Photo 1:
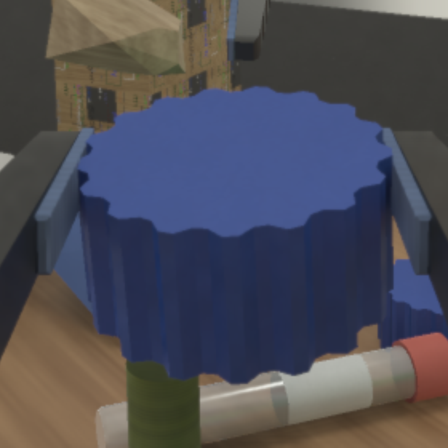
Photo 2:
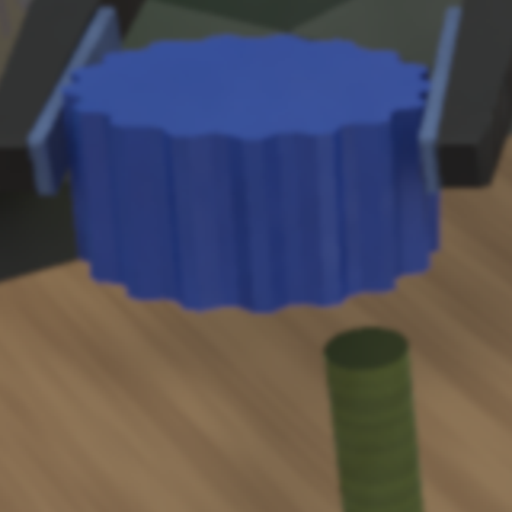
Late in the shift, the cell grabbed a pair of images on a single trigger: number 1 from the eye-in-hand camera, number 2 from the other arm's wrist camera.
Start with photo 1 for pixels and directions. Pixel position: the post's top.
(162, 361)

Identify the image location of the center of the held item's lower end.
(240, 282)

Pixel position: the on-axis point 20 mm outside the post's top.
(157, 187)

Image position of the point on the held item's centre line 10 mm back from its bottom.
(236, 199)

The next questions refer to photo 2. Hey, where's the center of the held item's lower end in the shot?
(263, 246)

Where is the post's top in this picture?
(366, 348)

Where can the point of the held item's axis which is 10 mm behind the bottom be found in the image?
(256, 142)

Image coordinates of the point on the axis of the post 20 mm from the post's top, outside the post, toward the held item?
(345, 155)

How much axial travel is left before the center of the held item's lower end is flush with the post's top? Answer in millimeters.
9.9 mm

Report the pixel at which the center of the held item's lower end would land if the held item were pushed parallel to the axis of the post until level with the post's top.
(275, 339)

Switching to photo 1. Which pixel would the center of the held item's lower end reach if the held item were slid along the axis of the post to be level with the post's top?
(241, 368)

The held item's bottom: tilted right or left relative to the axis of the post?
Right

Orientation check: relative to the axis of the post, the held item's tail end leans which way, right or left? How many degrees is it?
2° left

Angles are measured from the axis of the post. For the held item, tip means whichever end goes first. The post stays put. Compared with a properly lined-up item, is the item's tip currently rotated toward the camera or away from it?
The tip is rotated 7° away from the camera.

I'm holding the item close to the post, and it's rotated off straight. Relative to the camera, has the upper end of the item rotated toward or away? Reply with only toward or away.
toward

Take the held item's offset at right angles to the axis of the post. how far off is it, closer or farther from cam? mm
closer, 2.1 mm

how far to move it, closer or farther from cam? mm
farther, 2.1 mm

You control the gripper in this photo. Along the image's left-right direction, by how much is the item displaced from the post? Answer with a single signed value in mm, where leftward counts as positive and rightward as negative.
-8.6 mm

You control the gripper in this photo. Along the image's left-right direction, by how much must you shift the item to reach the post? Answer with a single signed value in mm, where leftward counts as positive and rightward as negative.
+8.6 mm

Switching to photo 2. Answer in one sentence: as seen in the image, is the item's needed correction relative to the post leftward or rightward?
Its needed correction is rightward.

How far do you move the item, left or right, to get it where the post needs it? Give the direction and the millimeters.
8.2 mm right

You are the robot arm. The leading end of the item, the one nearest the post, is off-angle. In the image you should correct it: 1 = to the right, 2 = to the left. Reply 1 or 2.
1

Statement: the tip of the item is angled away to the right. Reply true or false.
false
